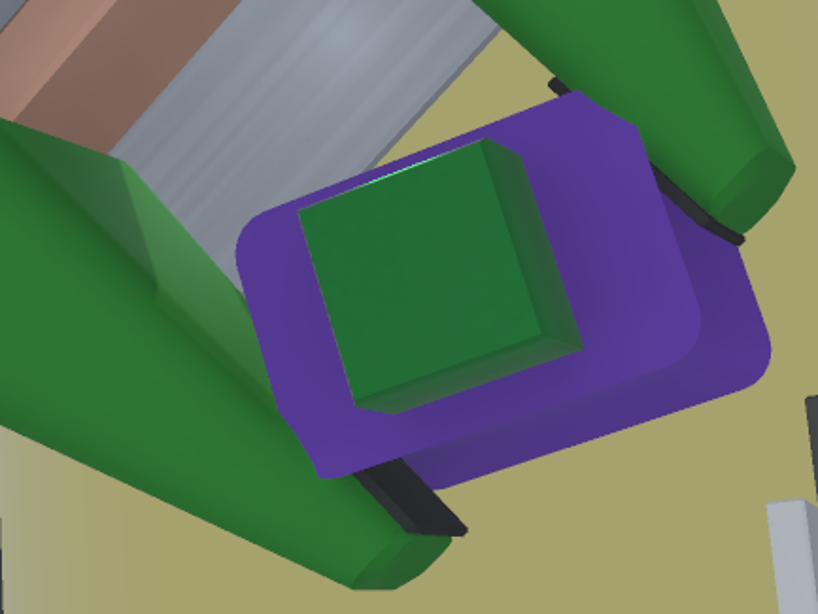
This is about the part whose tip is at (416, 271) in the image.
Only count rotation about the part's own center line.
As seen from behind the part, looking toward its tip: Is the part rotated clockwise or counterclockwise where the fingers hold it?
counterclockwise
